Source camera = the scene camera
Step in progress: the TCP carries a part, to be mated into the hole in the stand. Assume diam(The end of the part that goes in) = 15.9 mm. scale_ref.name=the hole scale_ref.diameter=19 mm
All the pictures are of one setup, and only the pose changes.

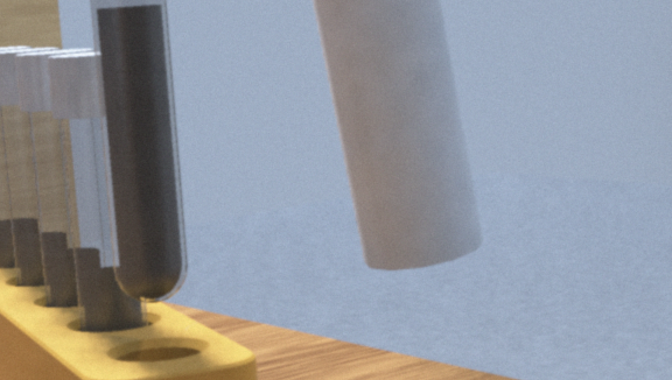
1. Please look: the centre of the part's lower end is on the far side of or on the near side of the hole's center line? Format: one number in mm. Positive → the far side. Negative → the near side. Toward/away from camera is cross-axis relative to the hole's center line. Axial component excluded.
0
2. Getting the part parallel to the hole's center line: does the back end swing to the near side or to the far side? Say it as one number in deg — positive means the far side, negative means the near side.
0
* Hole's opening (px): (158, 349)
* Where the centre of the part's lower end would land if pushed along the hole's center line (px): (158, 349)

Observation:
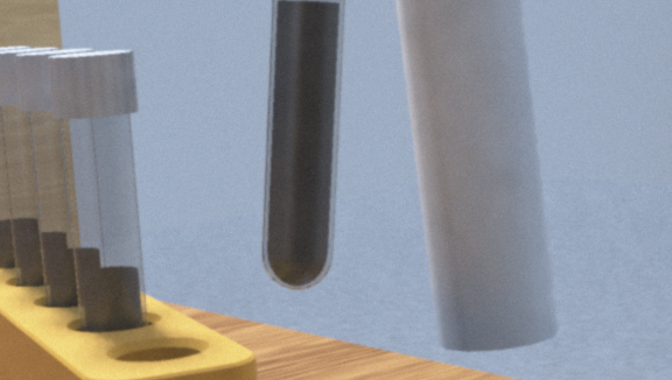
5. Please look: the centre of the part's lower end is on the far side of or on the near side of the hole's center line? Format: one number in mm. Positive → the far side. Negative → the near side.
9
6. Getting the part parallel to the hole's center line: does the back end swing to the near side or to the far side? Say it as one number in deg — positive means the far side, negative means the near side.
-2
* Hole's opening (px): (158, 349)
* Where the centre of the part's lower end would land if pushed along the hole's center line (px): (298, 329)

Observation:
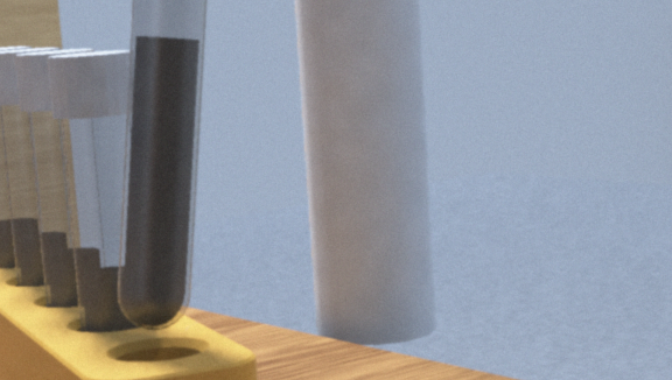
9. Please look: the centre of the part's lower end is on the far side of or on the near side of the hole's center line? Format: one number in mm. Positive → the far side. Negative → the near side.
3
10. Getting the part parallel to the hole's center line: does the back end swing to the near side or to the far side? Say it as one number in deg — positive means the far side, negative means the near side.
-2
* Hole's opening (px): (158, 349)
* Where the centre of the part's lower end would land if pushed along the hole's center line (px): (153, 346)

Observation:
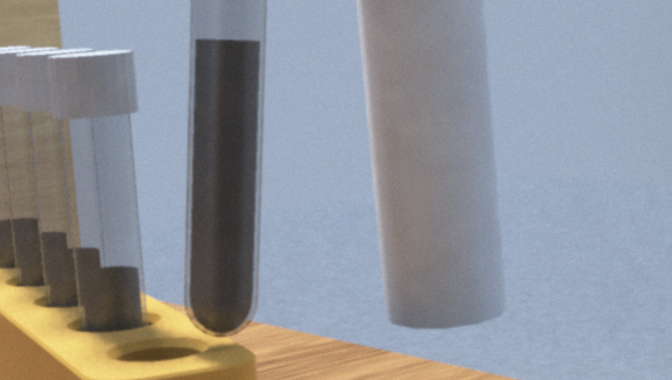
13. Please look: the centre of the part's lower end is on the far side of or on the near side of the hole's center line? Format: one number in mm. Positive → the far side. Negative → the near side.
-4
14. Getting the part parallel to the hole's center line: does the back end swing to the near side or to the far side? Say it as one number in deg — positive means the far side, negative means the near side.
-1
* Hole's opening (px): (158, 349)
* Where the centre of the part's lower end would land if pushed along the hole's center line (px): (221, 347)
